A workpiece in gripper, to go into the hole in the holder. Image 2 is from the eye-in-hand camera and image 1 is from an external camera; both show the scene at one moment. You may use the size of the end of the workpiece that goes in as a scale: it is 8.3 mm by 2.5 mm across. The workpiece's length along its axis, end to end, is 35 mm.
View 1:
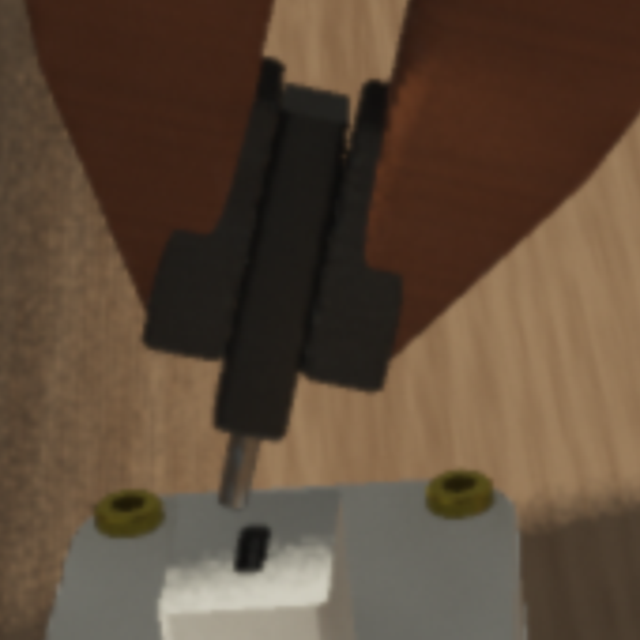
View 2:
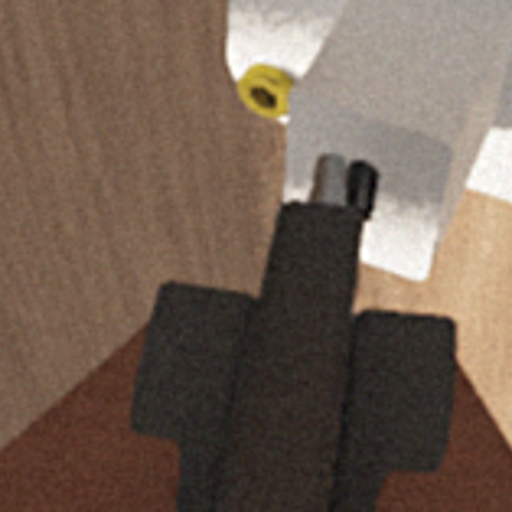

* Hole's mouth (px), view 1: [252, 549]
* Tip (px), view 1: [233, 493]
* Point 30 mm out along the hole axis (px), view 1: [213, 223]
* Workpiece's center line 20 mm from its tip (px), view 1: [281, 270]
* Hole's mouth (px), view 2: [360, 192]
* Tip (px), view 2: [329, 189]
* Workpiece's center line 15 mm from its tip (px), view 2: [305, 333]
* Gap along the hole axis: 3 mm
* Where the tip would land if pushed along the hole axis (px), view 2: [346, 159]
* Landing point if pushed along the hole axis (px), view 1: [237, 529]

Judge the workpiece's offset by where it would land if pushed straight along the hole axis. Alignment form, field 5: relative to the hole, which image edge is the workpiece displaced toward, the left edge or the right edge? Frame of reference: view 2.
Left edge

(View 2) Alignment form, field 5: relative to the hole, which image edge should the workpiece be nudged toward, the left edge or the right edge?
Right edge

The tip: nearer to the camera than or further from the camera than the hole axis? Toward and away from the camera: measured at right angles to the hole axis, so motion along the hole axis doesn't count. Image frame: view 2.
Nearer

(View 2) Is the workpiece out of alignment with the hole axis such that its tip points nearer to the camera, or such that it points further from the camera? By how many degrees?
13° further

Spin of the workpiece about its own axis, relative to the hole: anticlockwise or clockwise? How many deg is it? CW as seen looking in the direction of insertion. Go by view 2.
2° anticlockwise

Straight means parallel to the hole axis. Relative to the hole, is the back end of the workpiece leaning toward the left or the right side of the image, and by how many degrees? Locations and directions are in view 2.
Toward the right side, 14 degrees

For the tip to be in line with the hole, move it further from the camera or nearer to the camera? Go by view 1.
Nearer

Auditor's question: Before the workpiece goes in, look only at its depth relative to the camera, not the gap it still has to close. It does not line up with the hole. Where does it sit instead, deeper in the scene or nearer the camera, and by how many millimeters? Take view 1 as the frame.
Deeper in the scene, 4 mm
